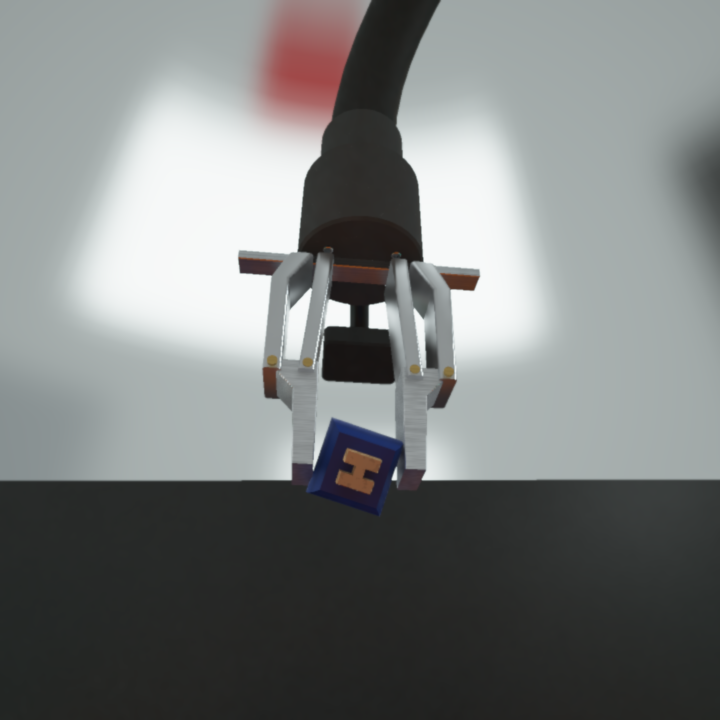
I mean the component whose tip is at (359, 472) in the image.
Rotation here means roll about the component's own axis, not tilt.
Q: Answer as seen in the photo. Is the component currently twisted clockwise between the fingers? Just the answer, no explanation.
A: yes

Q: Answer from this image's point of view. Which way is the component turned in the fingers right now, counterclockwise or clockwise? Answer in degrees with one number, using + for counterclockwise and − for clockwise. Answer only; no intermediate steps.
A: -16
